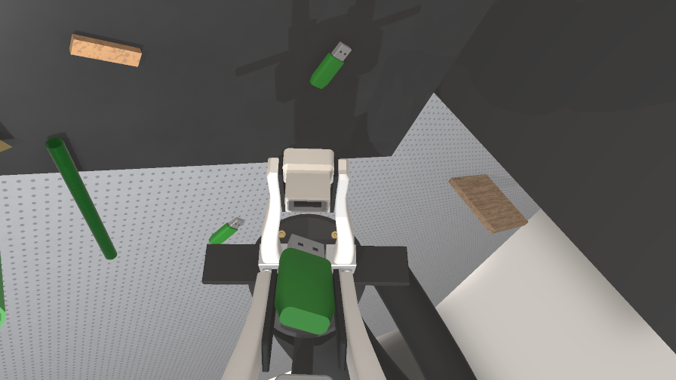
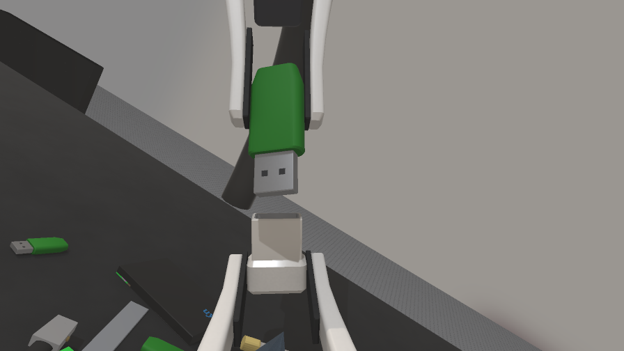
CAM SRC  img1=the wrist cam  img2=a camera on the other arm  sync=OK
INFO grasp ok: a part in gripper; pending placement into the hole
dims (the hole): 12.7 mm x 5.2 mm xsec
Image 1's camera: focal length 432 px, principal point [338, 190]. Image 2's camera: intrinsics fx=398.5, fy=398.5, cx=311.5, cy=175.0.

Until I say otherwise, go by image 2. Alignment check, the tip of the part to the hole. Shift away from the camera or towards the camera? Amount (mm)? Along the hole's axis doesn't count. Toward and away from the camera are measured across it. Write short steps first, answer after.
Image 2: tip at [275, 193], hole at [277, 215]
Image 1: tip at [305, 244], hole at [307, 206]
Let g be the gap along the axis, d the offset away from image 2's camera, and s the offset to the right in image 2
s ≈ -0.4 mm
In image 2 it looks 6.3 mm out along the axis: 0.97 g + 0.25 d = 6.3
In image 1 it looks 13.2 mm out along the axis: 0.79 g - 0.61 d - 0.01 s = 13.2
Solving: g = 9.0 mm, d = -9.9 mm
=> Away, 9.9 mm

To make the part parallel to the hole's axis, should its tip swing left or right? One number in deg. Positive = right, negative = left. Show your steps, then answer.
Tip at [275, 193]
30 mm back along its center line: [277, 100]
If it were straight, that would be at [275, 86]
The difference has a component of 1.4 px right
At about 3.44 px/mm, that's 1.4 / 3.44 = 0.4 mm
Its back end leans asin(0.4 / 30) = 1° that way, so its tip points left
=> +1

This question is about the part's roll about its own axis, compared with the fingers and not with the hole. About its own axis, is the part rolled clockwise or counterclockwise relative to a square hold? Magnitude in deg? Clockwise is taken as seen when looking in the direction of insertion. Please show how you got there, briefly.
Across its tip, its midline runs from [256, 195] to [295, 191]
Square in the fingers, that would run from [254, 193] to [296, 193]
So it's rolled about 20° clockwise
=> Clockwise, 20°

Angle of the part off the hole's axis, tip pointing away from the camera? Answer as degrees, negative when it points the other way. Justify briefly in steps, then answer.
If it were straight, the part would be seen about 78° from end-on
It's seen about 107° from end-on
Its back end leans 107 - 78 = 29° away from the camera, so its tip points towards the camera
=> -29

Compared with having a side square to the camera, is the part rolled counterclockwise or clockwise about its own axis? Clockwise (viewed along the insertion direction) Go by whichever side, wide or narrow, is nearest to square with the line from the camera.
Clockwise

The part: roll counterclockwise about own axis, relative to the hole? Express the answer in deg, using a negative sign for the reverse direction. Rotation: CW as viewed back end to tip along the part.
-20

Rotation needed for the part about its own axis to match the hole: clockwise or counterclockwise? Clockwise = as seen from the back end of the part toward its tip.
Counterclockwise
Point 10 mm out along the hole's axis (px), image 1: [306, 230]
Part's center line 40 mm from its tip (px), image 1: [304, 318]
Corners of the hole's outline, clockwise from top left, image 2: [256, 213], [296, 213], [297, 217], [256, 218]
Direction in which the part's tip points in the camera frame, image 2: [0.01, 0.94, -0.33]
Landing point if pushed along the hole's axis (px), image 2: [275, 224]
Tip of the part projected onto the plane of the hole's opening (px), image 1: [306, 222]

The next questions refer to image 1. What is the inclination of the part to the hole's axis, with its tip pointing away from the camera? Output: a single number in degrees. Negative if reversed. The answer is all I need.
+28

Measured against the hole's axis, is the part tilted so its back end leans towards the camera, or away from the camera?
Towards

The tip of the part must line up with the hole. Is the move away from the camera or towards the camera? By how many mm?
Towards, 9.9 mm

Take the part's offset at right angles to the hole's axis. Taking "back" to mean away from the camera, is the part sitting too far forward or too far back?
too far back
